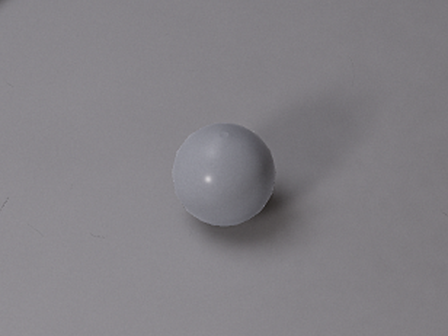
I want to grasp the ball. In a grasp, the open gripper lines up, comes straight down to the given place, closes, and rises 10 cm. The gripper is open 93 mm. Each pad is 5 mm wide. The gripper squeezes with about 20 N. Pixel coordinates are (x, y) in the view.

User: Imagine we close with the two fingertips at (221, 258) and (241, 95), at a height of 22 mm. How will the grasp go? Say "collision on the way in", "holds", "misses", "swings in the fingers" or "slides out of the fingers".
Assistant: holds
